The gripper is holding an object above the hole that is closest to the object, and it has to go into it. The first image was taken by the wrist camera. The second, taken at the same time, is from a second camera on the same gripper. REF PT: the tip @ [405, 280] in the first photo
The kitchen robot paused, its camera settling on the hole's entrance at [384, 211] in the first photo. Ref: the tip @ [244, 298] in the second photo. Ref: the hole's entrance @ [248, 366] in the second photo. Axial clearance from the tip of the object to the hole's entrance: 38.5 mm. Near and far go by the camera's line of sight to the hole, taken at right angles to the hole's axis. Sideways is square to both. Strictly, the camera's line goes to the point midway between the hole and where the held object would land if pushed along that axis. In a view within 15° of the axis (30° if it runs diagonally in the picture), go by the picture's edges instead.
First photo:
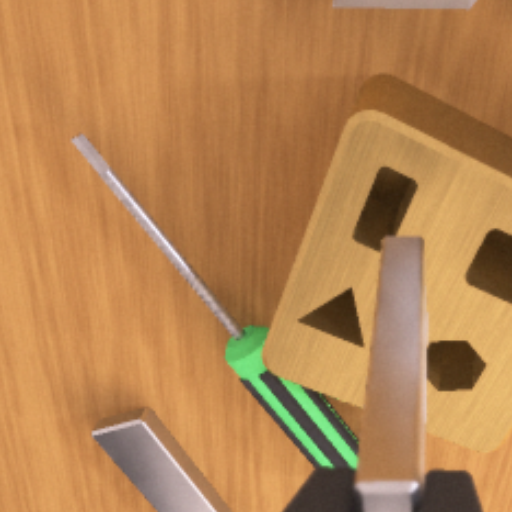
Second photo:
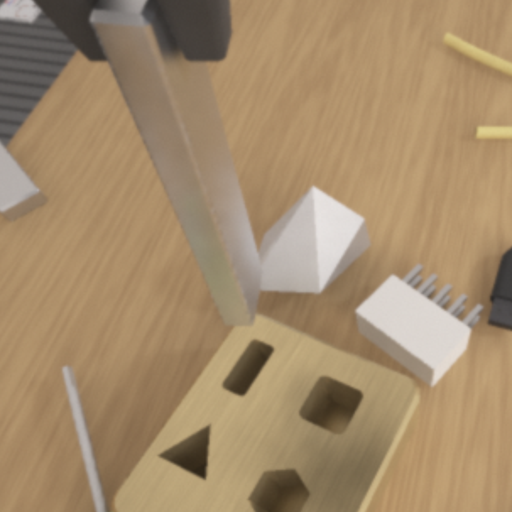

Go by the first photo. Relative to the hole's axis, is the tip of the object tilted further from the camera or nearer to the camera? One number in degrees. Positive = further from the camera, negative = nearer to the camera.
4.3
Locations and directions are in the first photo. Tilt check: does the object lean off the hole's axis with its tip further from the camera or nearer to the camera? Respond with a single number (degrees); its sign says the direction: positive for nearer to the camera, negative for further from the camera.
-4.3
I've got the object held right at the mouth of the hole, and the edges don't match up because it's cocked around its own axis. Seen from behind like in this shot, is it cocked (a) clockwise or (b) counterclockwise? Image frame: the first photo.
b
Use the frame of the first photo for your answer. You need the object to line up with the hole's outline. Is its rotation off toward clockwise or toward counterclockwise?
It's off toward counterclockwise.
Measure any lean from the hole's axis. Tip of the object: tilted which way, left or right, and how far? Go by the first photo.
3.4° to the left
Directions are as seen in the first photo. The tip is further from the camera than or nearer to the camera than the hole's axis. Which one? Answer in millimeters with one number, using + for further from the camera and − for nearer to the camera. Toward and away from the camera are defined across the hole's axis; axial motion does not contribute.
-6.0
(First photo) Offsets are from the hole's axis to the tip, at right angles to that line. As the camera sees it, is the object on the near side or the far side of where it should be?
the near side
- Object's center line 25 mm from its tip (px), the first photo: [402, 341]
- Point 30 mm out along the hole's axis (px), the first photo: [367, 273]
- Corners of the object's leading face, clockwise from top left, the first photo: [387, 238], [419, 239], [422, 318], [393, 318]
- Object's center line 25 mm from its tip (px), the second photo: [223, 237]
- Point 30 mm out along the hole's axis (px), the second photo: [220, 324]
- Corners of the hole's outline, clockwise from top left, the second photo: [253, 337], [276, 347], [243, 398], [219, 386]
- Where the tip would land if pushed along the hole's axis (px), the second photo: [275, 358]
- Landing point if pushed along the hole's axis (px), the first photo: [421, 199]
